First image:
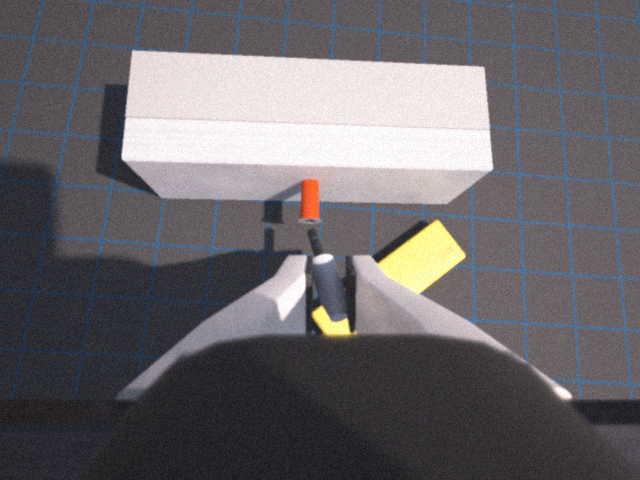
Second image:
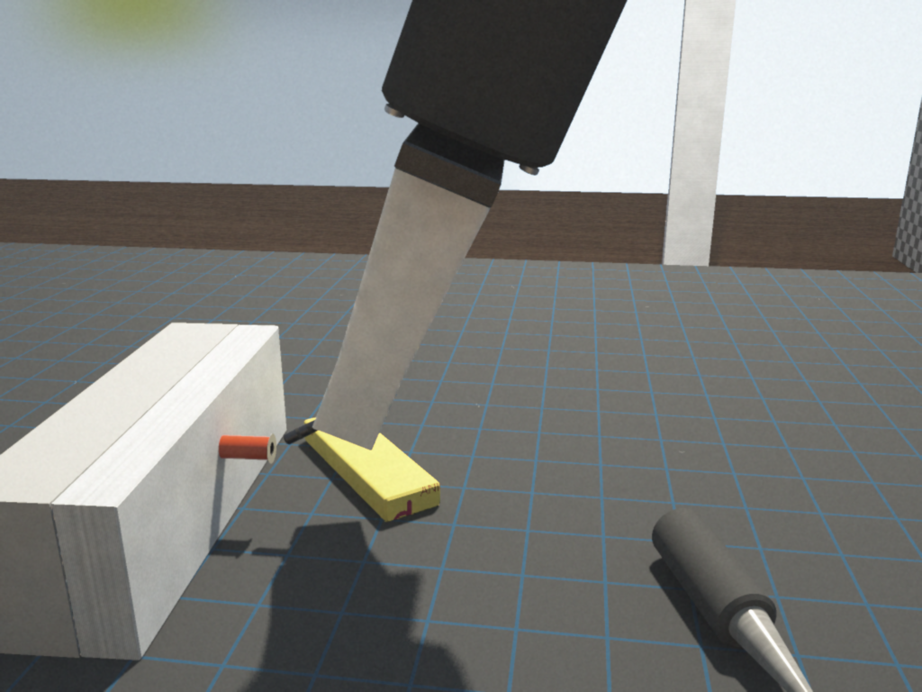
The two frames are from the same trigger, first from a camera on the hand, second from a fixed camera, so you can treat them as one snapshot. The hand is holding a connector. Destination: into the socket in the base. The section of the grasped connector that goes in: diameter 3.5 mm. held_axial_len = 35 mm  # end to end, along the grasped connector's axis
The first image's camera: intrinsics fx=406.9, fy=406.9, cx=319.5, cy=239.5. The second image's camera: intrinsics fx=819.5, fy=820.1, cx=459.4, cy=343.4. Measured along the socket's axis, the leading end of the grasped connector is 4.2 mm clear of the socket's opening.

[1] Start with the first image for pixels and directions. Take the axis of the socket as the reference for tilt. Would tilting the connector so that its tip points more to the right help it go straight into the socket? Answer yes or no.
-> yes

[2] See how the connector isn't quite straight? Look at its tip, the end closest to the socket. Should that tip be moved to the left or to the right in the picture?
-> Right

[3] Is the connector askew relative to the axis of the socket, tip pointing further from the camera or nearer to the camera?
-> further

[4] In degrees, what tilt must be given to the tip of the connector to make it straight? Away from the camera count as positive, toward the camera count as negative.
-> -24.2°

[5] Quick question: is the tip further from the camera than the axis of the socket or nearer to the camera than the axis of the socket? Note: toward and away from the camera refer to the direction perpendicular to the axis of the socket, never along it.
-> nearer

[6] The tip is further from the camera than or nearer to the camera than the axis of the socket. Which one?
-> nearer

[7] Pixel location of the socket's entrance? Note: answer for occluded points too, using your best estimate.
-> x=309, y=220

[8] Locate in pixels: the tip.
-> x=311, y=230

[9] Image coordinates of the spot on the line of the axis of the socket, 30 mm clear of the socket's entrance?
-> x=309, y=303

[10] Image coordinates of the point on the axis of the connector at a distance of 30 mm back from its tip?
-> x=334, y=302

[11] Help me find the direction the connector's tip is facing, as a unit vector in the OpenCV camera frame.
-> [-0.26, -0.79, 0.56]

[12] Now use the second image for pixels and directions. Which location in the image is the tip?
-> x=285, y=440

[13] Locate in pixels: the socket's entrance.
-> x=271, y=448

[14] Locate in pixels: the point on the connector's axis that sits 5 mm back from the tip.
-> x=300, y=432

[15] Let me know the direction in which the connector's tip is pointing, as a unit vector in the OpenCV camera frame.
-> [-0.90, 0.44, -0.01]

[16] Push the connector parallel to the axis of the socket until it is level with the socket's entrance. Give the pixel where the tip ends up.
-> x=271, y=439

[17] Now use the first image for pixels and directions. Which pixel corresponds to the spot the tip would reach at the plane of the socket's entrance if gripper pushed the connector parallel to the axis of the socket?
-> x=311, y=219

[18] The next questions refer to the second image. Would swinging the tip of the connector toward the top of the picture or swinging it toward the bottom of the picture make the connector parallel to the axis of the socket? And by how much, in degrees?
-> up, 28.0 deg

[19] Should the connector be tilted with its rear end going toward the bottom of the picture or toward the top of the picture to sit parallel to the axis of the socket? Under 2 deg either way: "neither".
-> down
